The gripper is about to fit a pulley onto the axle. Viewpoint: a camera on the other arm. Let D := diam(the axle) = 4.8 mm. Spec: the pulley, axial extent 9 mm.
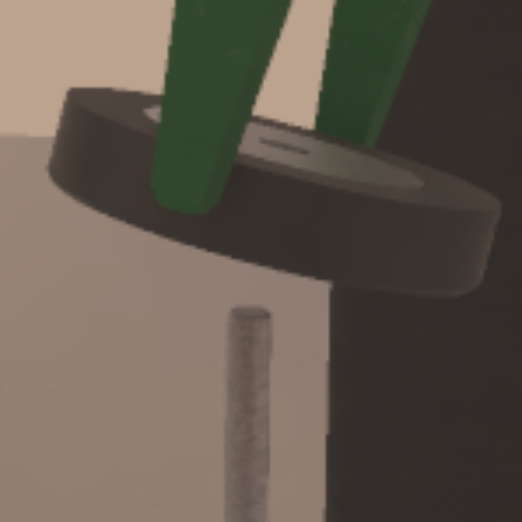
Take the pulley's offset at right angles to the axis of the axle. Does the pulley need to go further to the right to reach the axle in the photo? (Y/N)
N
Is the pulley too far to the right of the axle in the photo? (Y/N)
Y
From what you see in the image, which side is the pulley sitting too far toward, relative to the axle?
The right
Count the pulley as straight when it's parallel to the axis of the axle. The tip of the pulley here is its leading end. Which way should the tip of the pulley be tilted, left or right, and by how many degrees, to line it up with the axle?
Right, 13.8 degrees
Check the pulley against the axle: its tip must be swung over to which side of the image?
Right
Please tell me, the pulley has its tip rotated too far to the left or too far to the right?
Too far to the left.
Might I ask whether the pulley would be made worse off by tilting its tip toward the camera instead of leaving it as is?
Yes
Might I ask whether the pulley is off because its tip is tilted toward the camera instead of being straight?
Yes
